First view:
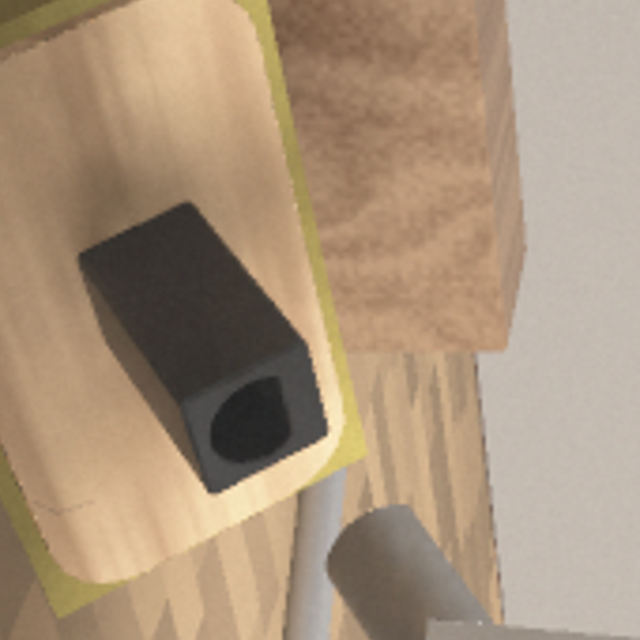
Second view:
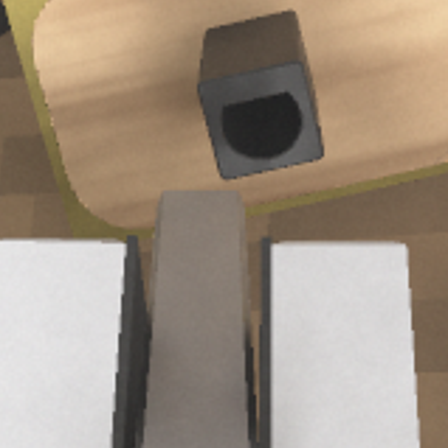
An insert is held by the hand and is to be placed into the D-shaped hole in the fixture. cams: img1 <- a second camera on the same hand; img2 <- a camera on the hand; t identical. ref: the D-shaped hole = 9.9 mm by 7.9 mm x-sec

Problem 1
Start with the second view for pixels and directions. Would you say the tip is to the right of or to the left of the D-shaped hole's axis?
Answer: left
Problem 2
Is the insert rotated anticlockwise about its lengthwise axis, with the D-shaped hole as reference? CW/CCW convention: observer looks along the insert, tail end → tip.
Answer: no
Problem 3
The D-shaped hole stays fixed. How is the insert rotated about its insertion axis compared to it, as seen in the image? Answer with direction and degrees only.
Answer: clockwise 14 degrees
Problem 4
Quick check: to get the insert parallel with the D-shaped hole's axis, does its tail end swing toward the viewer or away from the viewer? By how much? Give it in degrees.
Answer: toward, 1°
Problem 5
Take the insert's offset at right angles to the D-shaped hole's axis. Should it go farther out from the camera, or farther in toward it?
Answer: Farther in toward the camera, 2.0 mm.
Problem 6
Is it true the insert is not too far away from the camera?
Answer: No
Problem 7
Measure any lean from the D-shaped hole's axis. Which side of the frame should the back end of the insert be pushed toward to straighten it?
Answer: Left
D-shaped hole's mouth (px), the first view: [258, 421]
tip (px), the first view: [373, 543]
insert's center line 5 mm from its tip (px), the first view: [401, 584]
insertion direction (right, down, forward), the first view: [-0.55, -0.64, 0.54]
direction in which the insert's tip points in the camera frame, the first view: [-0.52, -0.67, 0.53]
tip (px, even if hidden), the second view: [200, 211]
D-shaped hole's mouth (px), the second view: [261, 122]
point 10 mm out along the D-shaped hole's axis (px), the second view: [261, 148]
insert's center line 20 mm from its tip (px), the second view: [199, 297]
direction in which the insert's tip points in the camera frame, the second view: [-0.01, -0.26, 0.97]
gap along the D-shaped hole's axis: 25.1 mm
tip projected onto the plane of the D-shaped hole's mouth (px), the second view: [208, 135]
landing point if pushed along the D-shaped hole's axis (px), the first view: [242, 372]
